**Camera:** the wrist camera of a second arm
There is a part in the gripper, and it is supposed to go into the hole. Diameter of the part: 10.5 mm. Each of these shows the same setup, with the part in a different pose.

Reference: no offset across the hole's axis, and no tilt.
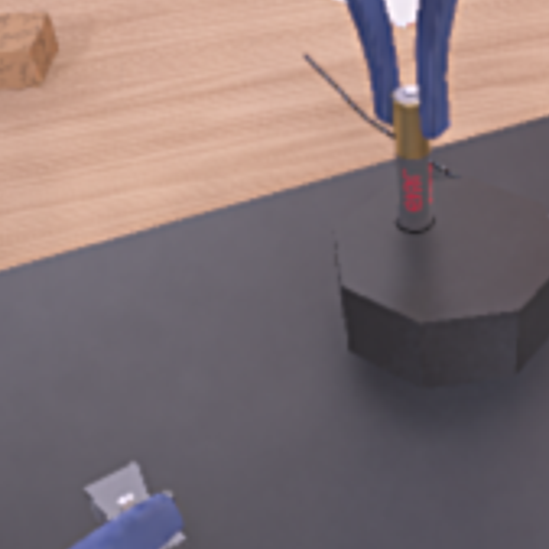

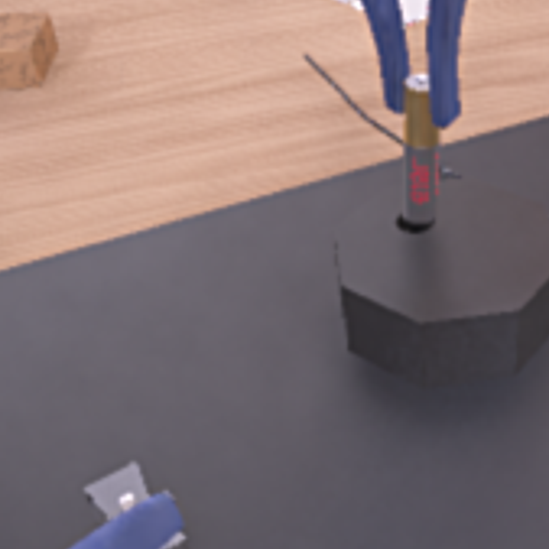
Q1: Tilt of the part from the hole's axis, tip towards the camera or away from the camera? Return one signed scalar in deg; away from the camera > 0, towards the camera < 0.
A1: -4
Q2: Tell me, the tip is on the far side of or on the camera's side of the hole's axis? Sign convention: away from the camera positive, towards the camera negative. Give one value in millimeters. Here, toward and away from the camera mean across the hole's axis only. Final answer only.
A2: -1
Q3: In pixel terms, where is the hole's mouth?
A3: (414, 221)

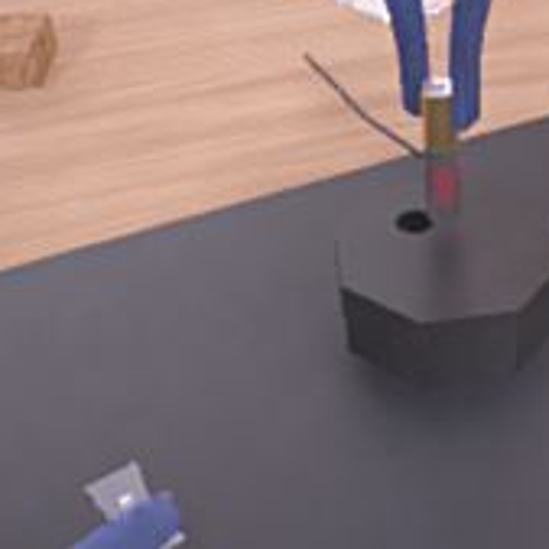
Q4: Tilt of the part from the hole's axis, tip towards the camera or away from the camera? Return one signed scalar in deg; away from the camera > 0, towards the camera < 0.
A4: 2
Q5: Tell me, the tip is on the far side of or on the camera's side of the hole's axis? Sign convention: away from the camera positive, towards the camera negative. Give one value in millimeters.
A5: -3
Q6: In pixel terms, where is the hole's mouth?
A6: (414, 221)

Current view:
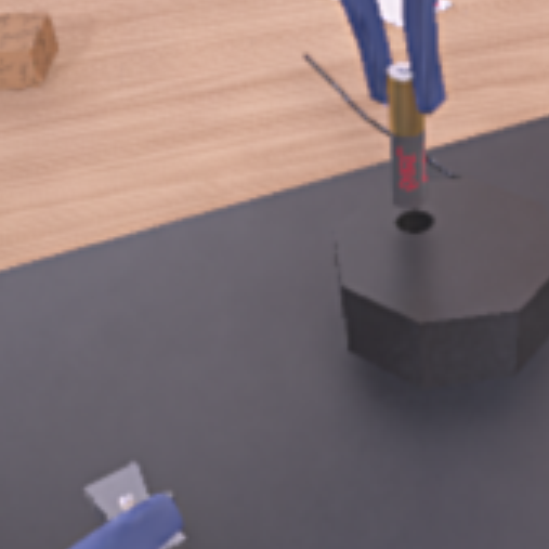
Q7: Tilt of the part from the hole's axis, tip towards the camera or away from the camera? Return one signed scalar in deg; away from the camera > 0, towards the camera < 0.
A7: 0
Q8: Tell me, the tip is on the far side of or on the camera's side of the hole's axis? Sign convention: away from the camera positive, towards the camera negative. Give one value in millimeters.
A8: 2
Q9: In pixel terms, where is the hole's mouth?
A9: (414, 221)
